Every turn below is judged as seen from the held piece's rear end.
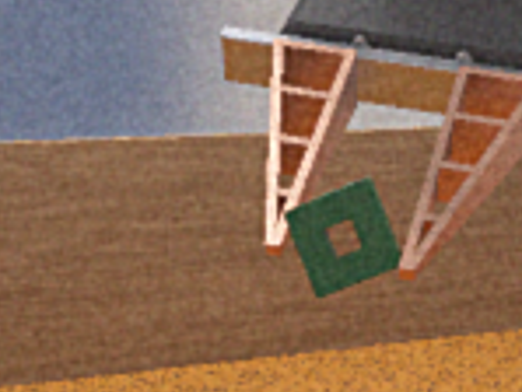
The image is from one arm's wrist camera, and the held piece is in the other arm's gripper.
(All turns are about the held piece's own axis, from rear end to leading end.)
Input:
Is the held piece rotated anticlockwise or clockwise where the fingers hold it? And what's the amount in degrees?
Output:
clockwise, 32 deg

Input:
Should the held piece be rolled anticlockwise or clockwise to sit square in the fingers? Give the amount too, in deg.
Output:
anticlockwise, 32 deg
